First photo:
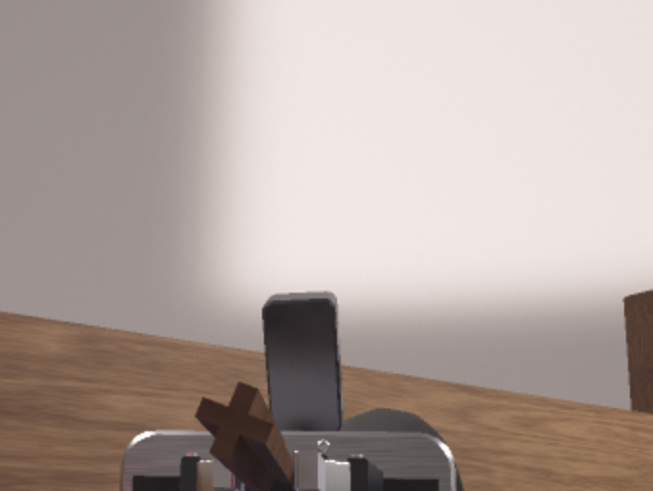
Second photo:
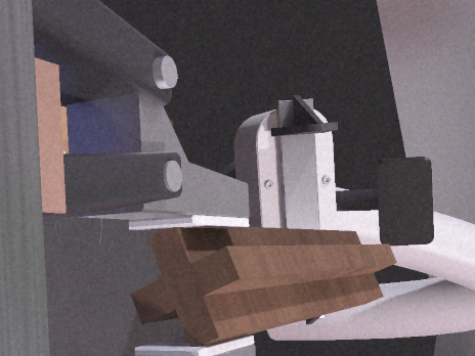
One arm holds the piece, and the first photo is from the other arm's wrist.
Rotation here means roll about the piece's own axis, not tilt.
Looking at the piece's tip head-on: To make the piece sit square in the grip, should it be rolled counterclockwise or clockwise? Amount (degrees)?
Counterclockwise, 21.1°
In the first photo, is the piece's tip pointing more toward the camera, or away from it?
Toward
